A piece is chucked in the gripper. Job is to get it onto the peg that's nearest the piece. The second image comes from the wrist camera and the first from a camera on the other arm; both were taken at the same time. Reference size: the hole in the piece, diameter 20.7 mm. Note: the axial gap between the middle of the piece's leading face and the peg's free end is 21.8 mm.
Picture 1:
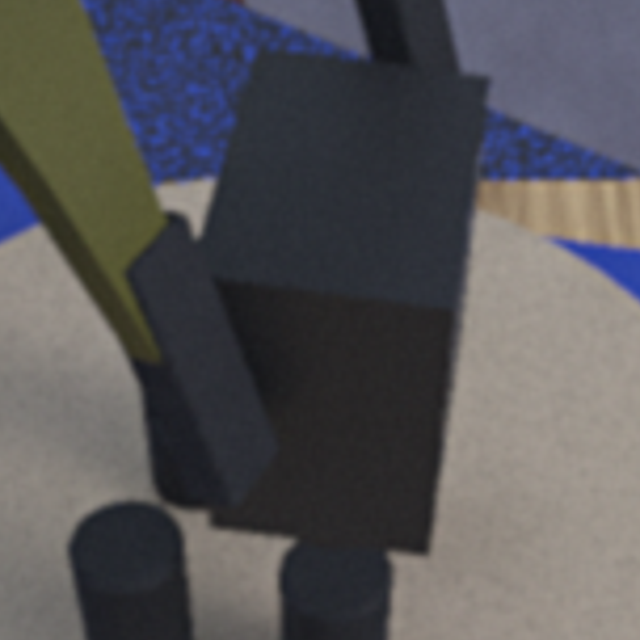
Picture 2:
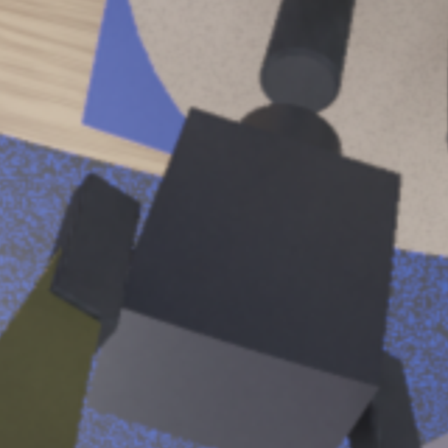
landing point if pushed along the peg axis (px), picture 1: x=338, y=566
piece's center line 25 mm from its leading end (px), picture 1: x=343, y=384
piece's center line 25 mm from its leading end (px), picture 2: x=267, y=228
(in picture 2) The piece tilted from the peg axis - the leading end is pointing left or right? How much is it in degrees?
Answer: 0°
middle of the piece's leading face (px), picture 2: x=287, y=146
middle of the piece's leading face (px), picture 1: x=341, y=488
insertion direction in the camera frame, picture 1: [-0.09, 0.63, 0.77]
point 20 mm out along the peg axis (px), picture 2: x=285, y=139
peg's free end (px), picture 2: x=299, y=85
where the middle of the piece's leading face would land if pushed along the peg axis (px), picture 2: x=301, y=87
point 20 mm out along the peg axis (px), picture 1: x=338, y=498
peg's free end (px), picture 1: x=336, y=569
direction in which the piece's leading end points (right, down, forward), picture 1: [-0.08, 0.63, 0.77]
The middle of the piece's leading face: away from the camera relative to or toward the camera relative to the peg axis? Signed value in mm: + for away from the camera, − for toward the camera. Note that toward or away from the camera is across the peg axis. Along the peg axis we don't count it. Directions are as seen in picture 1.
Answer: 0.6
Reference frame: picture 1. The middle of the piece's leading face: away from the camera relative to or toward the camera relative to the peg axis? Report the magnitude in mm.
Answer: away, 0.6 mm
